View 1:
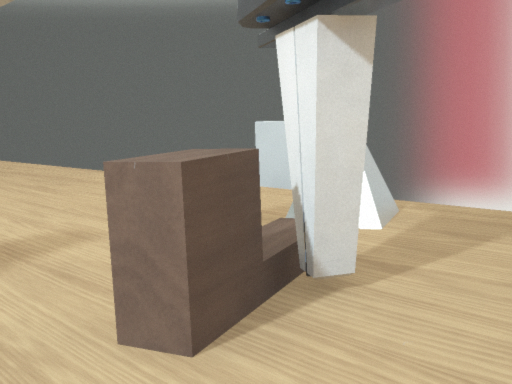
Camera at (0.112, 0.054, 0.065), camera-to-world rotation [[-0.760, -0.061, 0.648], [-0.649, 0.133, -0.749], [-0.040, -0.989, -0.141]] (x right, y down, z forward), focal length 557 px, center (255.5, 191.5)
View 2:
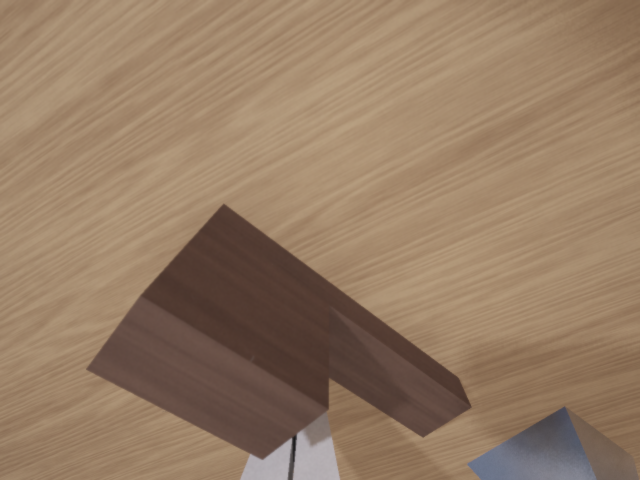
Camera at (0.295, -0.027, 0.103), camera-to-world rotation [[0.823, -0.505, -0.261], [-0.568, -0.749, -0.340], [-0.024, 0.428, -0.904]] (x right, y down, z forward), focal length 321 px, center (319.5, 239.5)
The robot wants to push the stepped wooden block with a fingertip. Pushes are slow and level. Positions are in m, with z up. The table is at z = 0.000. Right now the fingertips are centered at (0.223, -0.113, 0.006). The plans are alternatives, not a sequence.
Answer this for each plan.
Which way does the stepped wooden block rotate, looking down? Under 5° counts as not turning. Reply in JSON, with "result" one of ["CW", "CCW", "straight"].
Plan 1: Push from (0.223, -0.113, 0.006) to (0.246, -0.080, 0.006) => {"result": "CCW"}
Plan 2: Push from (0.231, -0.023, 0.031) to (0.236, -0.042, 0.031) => {"result": "straight"}
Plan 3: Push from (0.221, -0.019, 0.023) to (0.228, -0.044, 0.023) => {"result": "straight"}
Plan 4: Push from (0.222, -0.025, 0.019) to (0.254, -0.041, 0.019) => {"result": "CW"}
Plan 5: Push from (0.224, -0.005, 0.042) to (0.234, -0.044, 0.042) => {"result": "straight"}
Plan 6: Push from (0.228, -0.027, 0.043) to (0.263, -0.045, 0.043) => {"result": "CW"}
